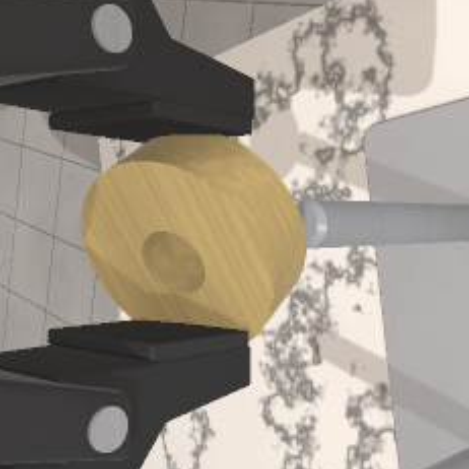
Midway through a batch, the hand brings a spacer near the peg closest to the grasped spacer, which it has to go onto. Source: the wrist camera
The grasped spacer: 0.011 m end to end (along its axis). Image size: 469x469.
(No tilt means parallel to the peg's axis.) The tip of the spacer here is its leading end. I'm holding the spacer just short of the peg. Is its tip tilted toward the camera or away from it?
Away from the camera.
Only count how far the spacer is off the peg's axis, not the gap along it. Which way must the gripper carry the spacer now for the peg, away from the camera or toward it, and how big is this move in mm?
Toward the camera, 1.1 mm.
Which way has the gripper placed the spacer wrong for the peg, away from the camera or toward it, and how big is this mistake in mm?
Away from the camera, 1.1 mm.
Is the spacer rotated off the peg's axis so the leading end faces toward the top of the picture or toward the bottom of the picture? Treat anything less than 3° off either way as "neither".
Up
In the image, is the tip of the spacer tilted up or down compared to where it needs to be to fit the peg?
up
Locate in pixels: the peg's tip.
(303, 224)
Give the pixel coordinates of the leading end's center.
(213, 224)
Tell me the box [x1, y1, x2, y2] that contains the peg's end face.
[289, 205, 317, 242]
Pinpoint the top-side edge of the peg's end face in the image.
(303, 205)
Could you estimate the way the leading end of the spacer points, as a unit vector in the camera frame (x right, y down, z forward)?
[0.40, -0.51, 0.76]
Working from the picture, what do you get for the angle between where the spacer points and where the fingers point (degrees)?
30.8°
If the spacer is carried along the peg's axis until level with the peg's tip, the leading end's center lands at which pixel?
(298, 223)
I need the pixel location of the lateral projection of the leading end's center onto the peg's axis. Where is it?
(218, 224)
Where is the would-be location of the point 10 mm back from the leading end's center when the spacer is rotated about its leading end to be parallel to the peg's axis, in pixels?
(155, 224)
